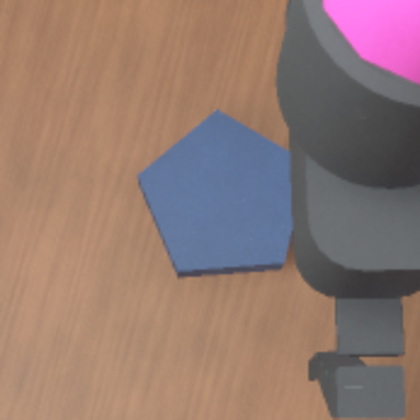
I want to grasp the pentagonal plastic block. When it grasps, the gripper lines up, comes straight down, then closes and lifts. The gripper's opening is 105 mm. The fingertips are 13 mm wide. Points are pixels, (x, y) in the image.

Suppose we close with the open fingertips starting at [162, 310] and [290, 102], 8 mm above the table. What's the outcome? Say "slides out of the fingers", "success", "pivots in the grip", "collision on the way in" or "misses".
success
